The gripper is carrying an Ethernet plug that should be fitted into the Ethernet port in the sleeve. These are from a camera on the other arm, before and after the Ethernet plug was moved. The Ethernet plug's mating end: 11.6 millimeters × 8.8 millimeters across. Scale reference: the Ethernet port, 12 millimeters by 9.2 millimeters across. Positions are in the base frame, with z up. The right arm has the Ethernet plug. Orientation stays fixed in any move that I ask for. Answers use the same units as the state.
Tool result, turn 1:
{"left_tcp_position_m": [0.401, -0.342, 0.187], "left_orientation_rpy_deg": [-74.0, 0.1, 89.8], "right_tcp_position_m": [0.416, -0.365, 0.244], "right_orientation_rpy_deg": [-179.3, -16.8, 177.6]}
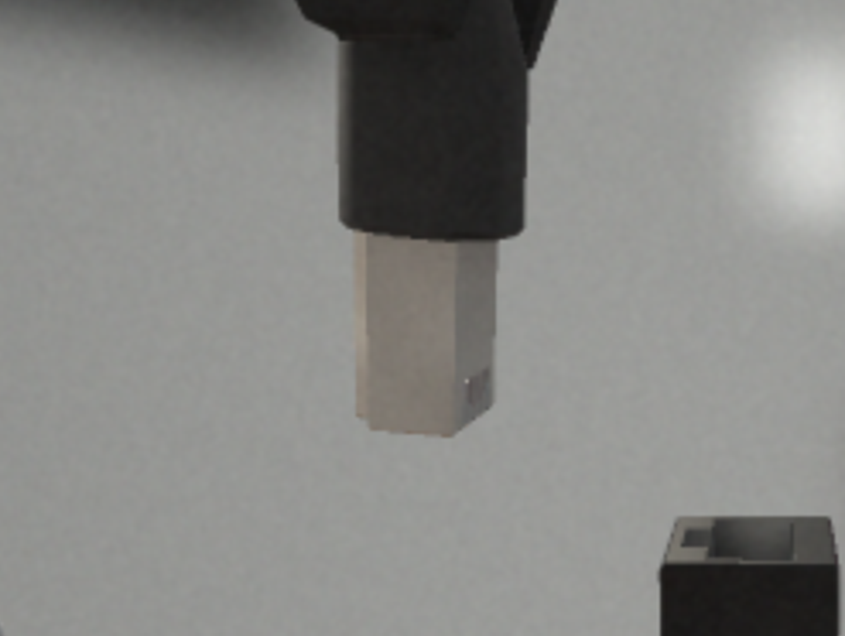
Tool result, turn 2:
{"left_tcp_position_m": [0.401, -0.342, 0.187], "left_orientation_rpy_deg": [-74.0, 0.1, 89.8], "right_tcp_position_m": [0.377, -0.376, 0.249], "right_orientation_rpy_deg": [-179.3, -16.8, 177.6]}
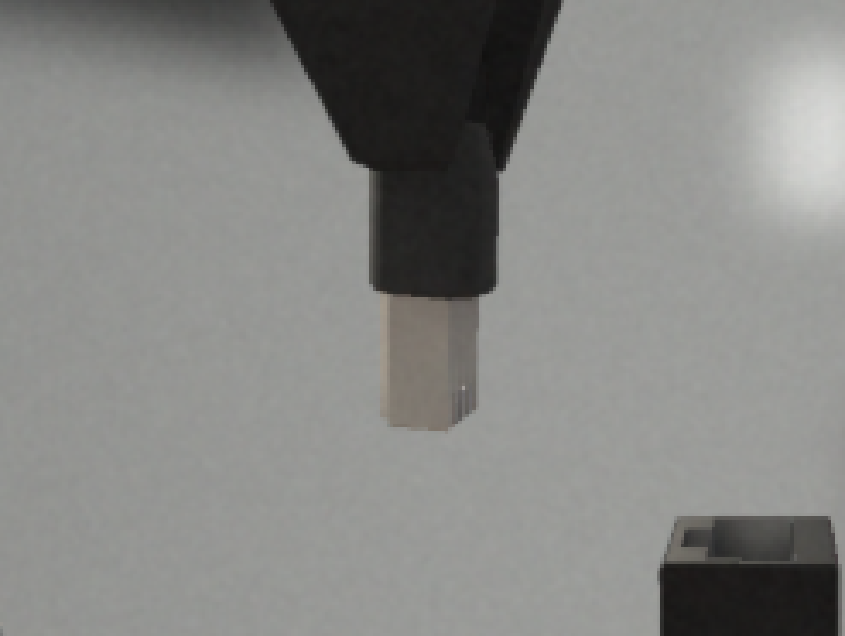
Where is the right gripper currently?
[0.377, -0.376, 0.249]
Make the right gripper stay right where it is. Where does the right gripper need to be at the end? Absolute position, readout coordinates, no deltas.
[0.377, -0.376, 0.249]
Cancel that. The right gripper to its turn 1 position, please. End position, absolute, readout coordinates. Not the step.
[0.416, -0.365, 0.244]
